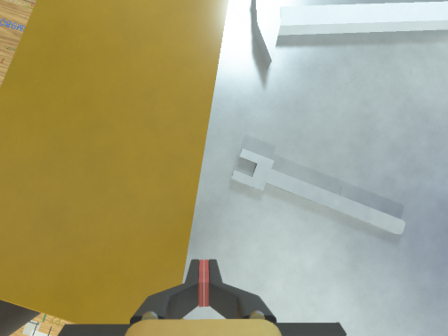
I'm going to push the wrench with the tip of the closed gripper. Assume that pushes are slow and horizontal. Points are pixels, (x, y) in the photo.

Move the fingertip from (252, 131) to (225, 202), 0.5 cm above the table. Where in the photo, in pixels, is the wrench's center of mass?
(310, 192)

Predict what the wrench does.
It slides, and turns counterclockwise by about 30° (seen from above).
